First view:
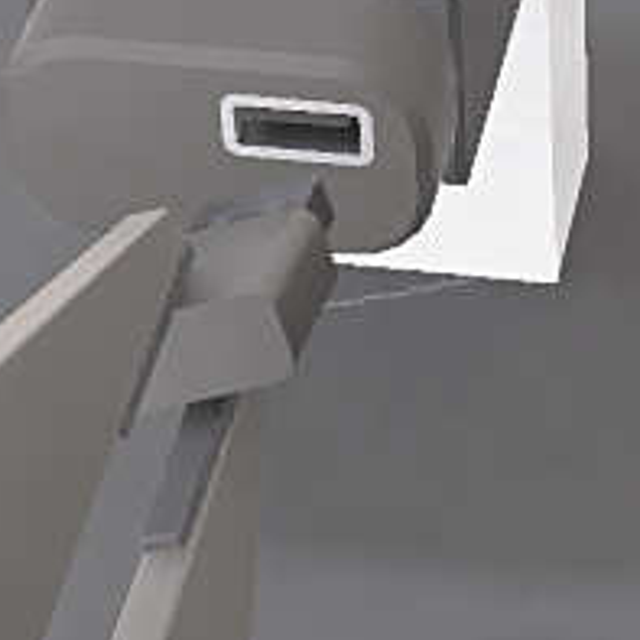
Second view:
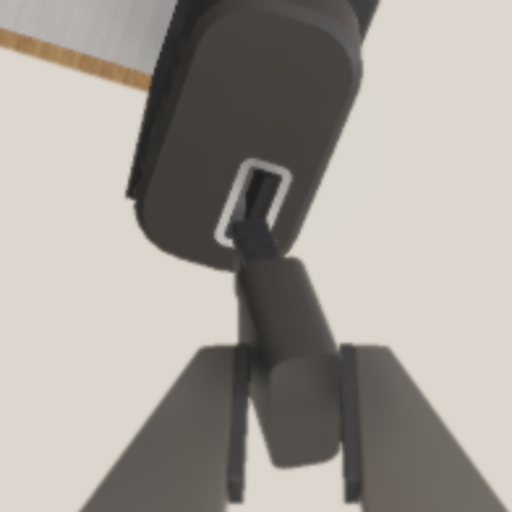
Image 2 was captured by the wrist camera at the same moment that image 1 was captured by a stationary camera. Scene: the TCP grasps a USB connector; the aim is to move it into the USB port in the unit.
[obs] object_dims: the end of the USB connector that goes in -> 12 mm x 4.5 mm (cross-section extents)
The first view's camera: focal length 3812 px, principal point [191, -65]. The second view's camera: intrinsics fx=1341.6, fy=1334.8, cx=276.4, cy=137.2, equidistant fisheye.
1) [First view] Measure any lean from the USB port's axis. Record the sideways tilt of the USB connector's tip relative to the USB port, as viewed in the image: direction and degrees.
Right, 4°
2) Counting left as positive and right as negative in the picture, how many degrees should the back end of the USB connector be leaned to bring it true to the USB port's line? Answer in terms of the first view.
-4°
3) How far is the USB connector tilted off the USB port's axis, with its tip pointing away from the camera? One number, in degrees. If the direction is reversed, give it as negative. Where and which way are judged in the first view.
14
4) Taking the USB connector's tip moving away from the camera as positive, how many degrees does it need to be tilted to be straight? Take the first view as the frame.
-14°
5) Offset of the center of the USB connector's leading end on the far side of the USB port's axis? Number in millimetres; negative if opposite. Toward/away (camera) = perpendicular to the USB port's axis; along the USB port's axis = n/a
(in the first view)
0.0
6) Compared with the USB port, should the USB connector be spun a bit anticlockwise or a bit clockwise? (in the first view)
clockwise
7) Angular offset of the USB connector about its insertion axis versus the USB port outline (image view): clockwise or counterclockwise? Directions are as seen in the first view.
counterclockwise
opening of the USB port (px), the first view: [297, 130]
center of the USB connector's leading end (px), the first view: [268, 211]
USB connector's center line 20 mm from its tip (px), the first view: [217, 302]
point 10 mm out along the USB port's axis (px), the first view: [274, 195]
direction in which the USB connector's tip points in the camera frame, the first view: [0.24, -0.34, 0.91]
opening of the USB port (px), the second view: [252, 206]
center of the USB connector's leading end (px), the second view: [249, 254]
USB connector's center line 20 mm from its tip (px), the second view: [285, 353]
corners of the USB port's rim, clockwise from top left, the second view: [250, 165], [283, 175], [255, 246], [222, 236]
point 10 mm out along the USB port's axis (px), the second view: [250, 244]
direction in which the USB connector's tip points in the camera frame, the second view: [-0.23, -0.53, 0.82]
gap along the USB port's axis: 12.4 mm
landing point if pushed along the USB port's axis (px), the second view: [252, 206]
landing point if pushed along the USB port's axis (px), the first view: [297, 130]
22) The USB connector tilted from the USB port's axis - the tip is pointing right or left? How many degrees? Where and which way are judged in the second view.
14 degrees left
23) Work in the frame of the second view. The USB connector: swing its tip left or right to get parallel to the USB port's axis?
right
